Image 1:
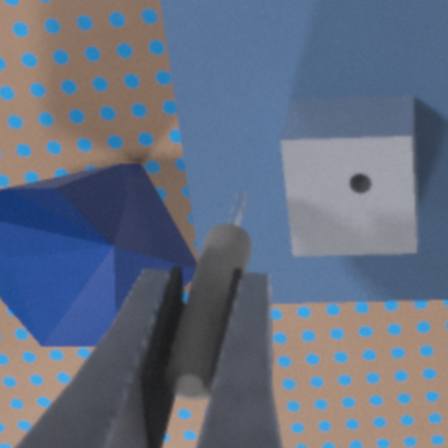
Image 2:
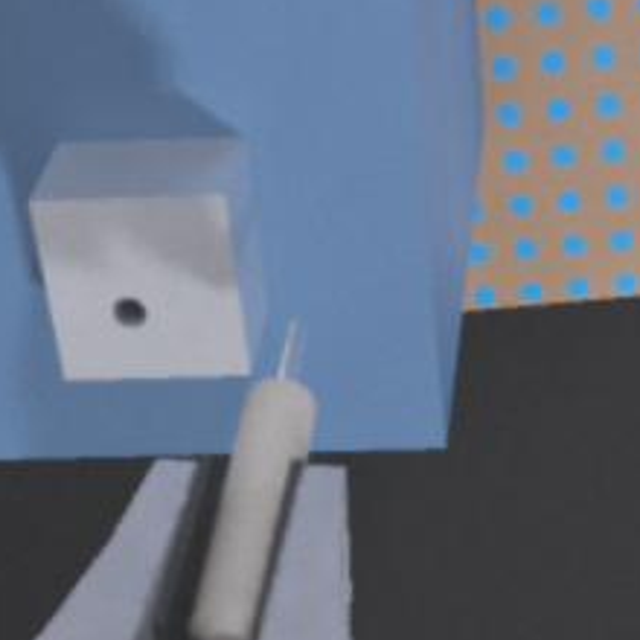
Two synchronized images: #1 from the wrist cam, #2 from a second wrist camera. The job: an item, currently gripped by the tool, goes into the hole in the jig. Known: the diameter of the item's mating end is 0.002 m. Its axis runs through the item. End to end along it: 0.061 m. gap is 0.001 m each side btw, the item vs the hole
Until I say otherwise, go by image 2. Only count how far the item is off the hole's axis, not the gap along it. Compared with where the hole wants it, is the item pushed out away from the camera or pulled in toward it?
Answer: Pulled in
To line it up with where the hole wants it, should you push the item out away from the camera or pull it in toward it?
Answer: Push out
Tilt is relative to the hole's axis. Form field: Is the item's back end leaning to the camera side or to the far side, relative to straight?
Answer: The back end leans 2.4° to the far side.
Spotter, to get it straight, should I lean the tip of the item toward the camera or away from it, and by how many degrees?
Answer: Away from the camera, 2.4°
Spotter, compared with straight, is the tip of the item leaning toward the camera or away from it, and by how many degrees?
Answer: Toward the camera, 2.4°
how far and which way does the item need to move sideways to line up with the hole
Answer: 19.0 mm left
